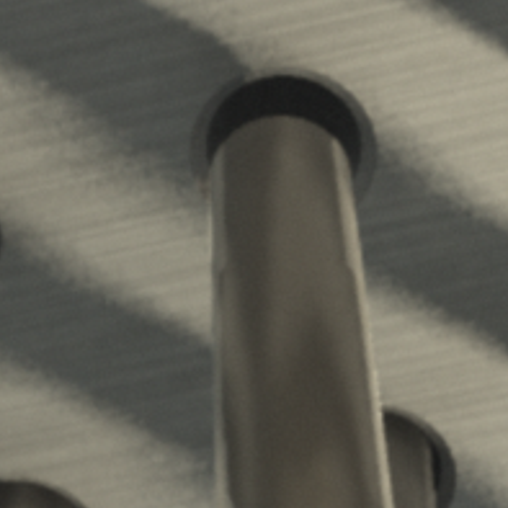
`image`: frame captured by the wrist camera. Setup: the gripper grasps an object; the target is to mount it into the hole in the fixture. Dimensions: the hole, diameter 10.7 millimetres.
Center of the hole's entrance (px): (283, 153)
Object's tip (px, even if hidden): (279, 174)
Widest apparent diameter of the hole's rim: 157 px
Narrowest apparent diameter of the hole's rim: 143 px
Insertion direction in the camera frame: [0.00, -0.50, 0.87]
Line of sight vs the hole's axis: 24°
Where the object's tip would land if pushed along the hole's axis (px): (280, 143)
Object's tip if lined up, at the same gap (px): (282, 185)
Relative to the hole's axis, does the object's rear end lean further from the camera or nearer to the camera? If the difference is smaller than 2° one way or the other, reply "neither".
neither
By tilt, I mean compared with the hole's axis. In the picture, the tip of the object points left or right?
left
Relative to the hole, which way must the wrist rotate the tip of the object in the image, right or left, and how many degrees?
Right, 3 degrees
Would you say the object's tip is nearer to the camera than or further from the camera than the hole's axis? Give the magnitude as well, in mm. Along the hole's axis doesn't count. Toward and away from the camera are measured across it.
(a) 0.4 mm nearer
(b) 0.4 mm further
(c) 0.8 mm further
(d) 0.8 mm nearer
d
